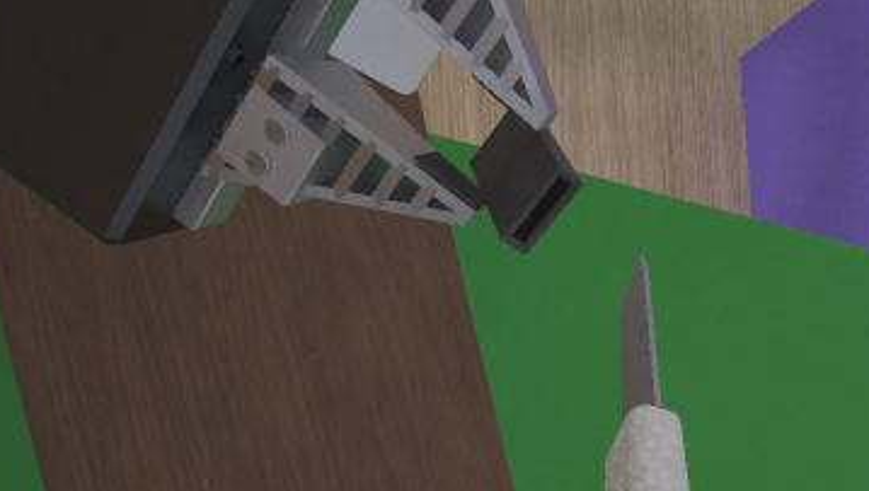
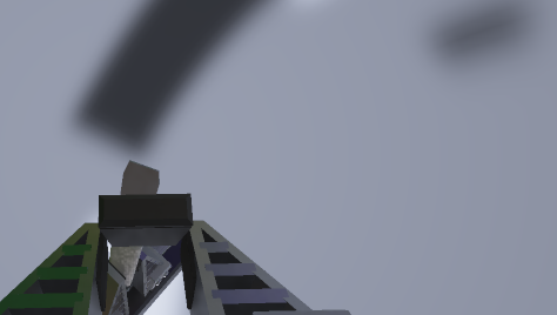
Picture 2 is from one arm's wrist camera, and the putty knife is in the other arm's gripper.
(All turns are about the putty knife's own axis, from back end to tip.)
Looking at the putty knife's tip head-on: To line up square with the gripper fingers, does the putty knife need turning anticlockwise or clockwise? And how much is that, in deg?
Clockwise, 23 degrees
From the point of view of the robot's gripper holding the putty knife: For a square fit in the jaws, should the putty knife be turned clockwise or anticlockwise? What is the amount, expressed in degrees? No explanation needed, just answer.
Anticlockwise, 23 degrees
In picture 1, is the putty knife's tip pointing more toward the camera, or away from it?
Away
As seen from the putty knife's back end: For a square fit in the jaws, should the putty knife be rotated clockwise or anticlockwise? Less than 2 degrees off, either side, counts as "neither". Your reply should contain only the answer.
Anticlockwise
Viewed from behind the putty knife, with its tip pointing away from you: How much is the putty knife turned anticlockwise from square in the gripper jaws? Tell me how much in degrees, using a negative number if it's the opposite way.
-23
